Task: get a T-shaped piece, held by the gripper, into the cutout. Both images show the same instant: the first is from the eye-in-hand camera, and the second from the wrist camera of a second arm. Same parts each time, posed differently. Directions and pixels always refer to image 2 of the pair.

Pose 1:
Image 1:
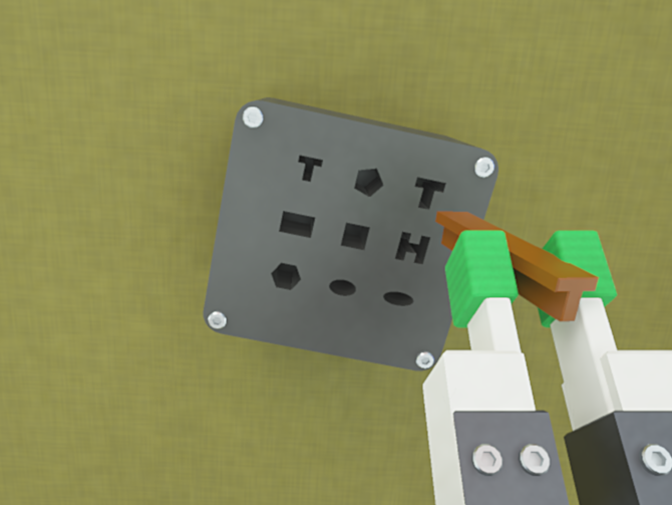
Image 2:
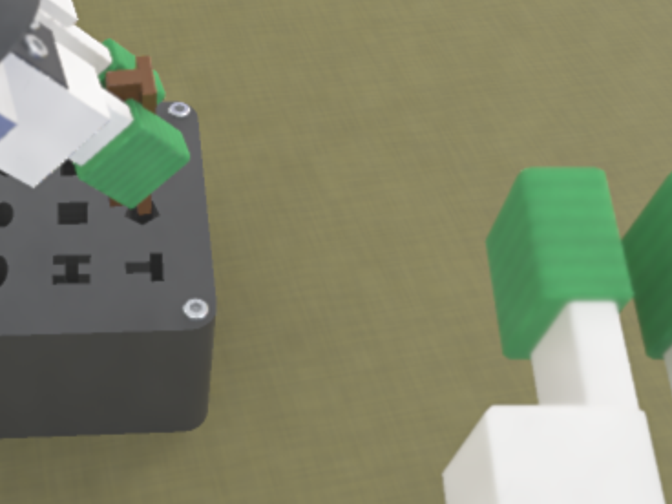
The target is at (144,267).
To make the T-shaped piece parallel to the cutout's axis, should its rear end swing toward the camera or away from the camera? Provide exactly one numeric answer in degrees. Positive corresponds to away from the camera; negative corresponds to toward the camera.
15

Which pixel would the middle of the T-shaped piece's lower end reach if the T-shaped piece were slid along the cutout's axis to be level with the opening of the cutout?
(129,271)

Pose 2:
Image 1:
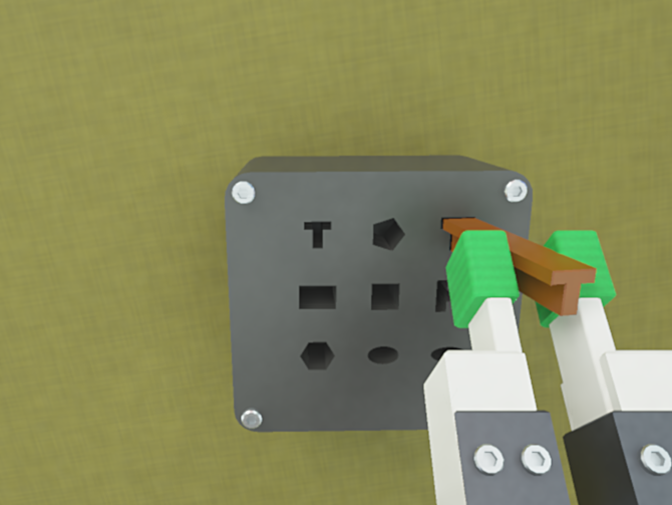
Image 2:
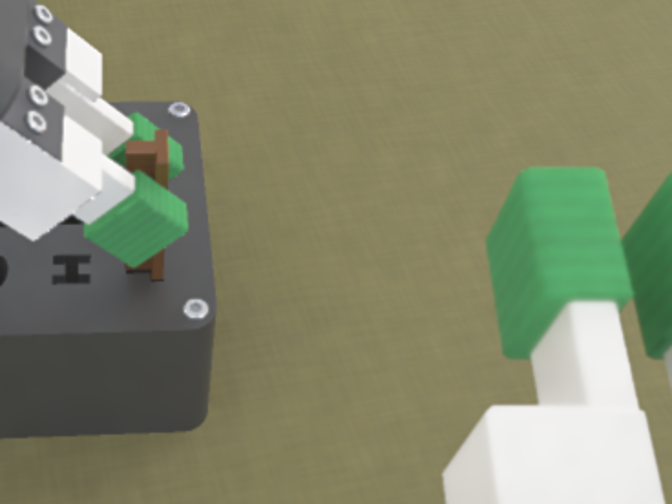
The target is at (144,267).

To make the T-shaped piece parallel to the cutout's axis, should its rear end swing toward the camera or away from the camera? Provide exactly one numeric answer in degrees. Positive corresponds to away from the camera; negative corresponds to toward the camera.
9

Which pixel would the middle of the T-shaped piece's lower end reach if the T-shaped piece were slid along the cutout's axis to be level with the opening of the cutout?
(144,267)

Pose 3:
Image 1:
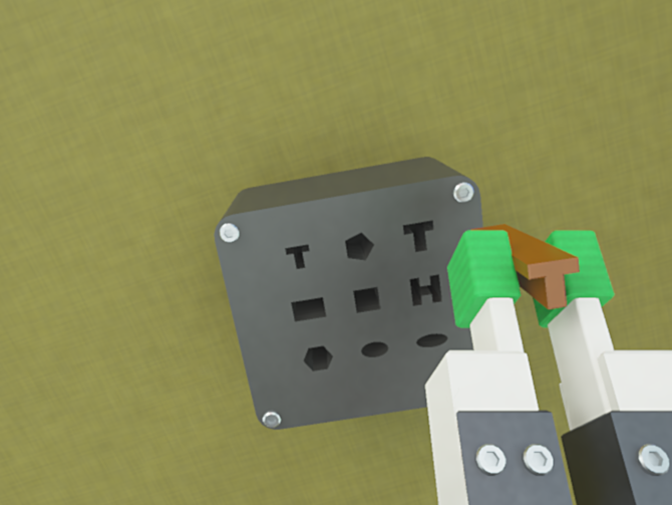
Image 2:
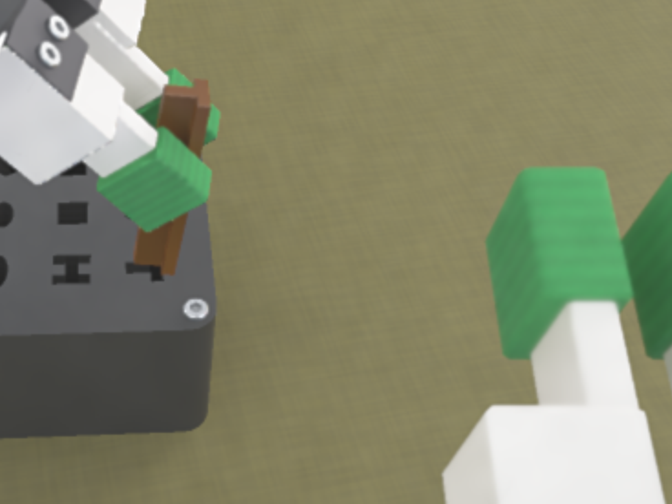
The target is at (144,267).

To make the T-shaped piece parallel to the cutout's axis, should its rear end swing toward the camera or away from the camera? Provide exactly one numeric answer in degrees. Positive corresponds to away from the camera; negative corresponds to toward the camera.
-4

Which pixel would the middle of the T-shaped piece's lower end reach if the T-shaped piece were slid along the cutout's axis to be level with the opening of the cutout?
(152,315)

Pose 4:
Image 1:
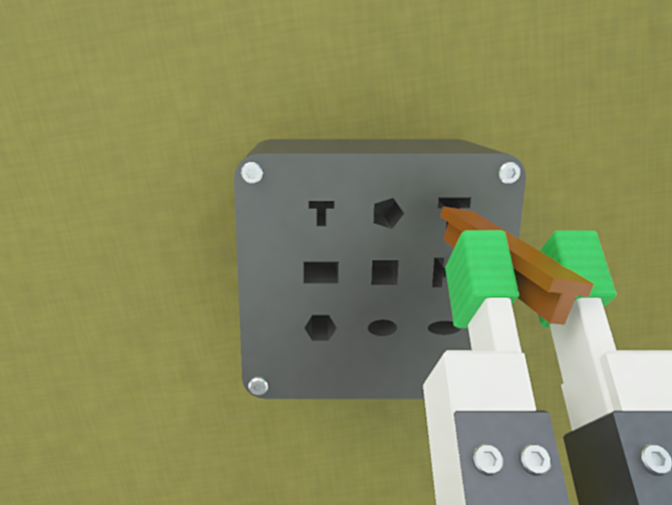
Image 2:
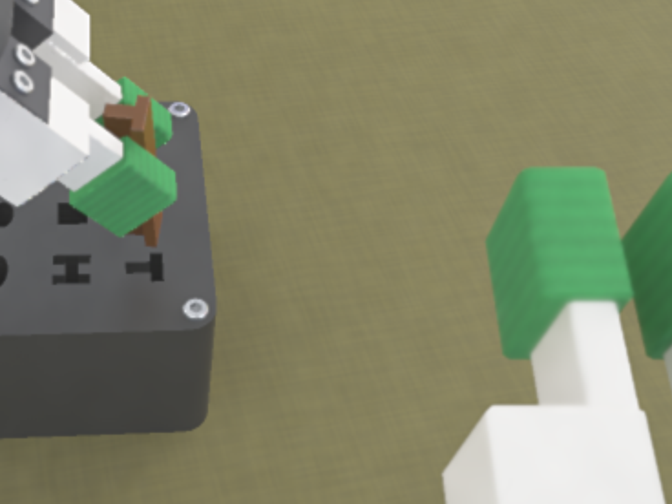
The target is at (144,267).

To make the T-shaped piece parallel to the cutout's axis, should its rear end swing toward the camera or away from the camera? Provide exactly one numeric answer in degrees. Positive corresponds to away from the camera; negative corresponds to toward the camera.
11

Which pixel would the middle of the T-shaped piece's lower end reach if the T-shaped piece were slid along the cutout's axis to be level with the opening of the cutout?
(141,258)

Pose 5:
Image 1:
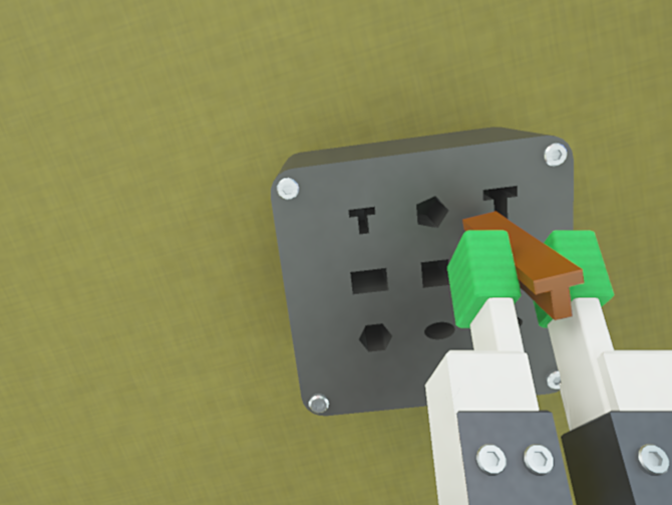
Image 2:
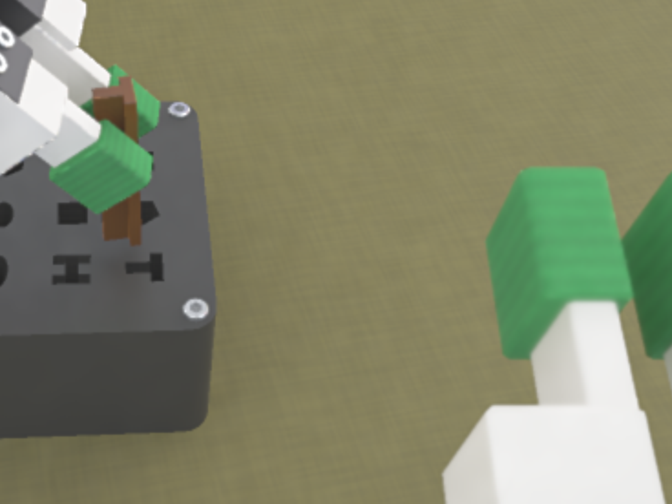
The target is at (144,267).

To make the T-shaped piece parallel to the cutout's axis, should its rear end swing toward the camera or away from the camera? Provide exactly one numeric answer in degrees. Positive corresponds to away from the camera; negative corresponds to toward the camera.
2

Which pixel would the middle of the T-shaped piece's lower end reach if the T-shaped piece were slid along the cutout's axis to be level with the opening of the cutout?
(121,247)

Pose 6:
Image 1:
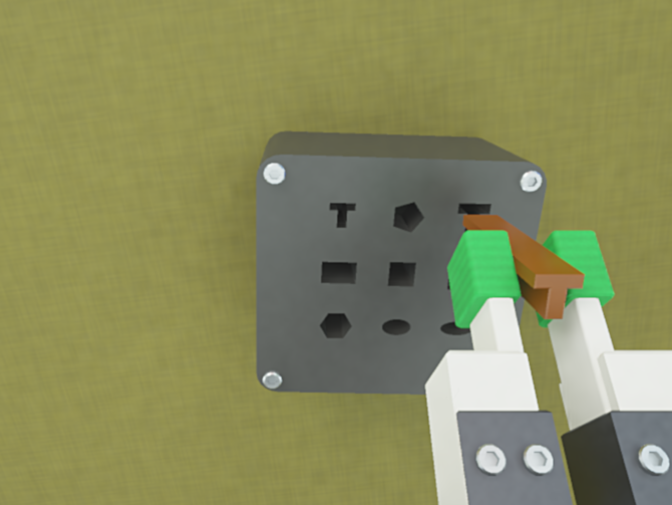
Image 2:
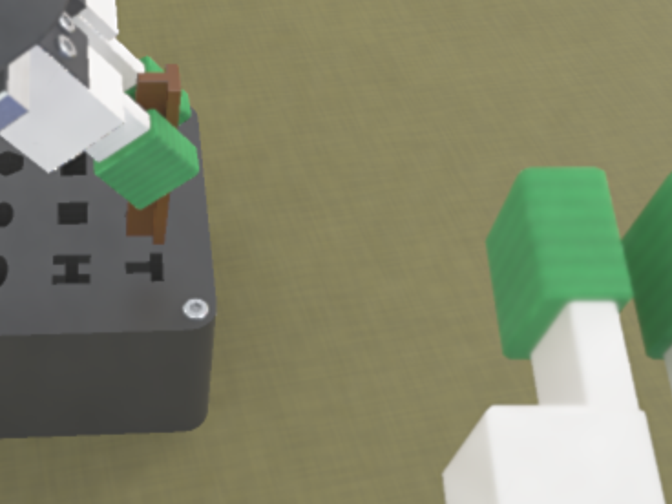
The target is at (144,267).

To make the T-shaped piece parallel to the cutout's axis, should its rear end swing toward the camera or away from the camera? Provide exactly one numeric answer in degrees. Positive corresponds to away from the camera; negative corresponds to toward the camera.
-1

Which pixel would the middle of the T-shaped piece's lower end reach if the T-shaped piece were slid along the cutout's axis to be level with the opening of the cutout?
(144,261)
